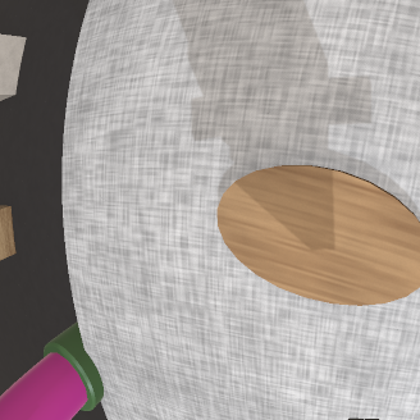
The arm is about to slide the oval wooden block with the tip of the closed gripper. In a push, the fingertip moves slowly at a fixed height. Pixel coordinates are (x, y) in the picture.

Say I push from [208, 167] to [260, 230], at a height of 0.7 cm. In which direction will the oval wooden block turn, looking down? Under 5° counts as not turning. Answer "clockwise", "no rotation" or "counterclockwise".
counterclockwise
